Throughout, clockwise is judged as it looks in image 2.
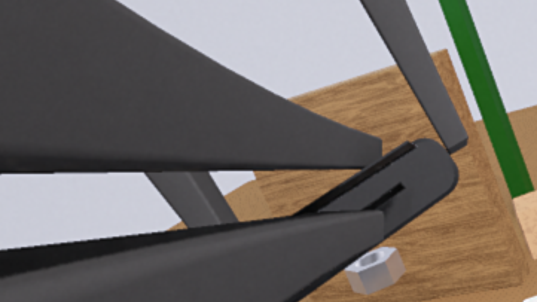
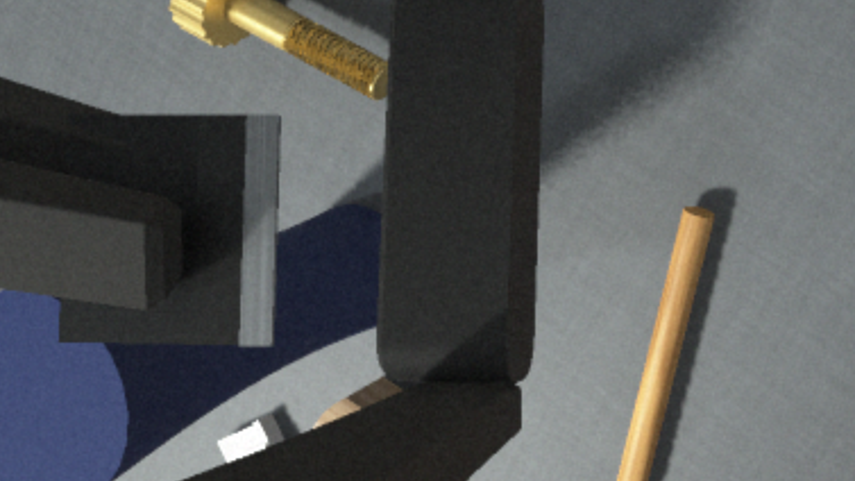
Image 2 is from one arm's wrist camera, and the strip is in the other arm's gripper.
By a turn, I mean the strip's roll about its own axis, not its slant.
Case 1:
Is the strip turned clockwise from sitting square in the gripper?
yes
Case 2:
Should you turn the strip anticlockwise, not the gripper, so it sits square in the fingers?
yes
